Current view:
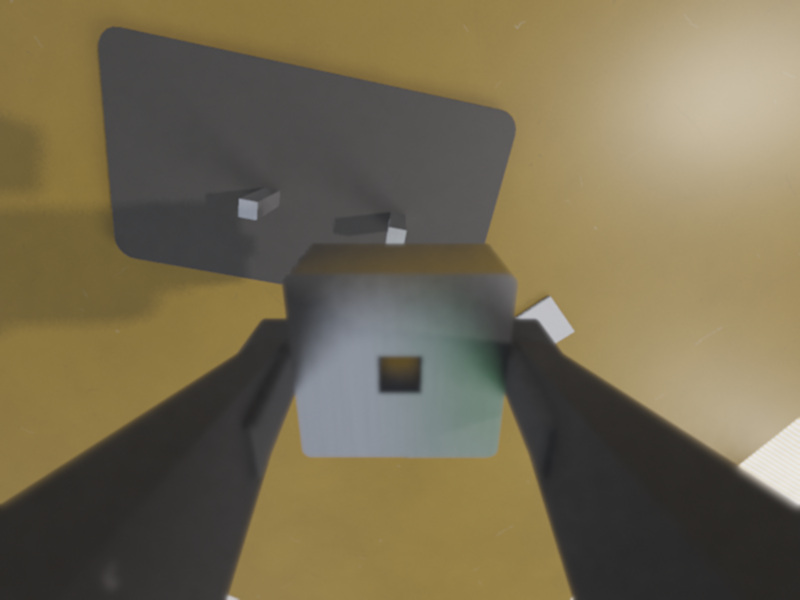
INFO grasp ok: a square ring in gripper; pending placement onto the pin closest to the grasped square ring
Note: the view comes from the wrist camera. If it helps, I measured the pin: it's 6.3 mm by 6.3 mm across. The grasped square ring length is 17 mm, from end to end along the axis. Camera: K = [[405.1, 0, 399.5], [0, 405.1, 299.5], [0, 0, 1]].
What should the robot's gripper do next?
Roll the square ring 11° clockwise, as seen from its rear end. Move the square ring 1.5 mm left. Then slide it straight on.
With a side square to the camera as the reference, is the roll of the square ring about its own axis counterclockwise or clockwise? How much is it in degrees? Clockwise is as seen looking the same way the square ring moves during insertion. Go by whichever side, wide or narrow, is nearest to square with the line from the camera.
0°
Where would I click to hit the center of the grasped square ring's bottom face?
(400, 326)
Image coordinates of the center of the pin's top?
(396, 237)
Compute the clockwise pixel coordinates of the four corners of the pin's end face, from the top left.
(388, 227), (406, 230), (403, 247), (385, 244)
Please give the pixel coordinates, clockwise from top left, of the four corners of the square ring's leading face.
(306, 242), (493, 242), (479, 397), (320, 397)
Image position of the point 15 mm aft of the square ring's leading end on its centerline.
(399, 368)
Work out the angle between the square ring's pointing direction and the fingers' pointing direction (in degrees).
0°
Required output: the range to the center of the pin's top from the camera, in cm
14.5 cm
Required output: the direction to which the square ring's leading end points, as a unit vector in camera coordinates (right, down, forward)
[0.00, -0.39, 0.92]
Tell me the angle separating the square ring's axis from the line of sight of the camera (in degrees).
27°
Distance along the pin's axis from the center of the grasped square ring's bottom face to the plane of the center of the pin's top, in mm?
Can't tell exactly when looking along the axis: about 66 to 81 mm. A side view would help.
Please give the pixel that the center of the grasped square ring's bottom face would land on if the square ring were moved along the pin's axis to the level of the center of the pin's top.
(400, 237)
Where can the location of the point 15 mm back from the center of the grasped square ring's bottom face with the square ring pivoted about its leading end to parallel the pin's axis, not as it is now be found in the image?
(399, 368)
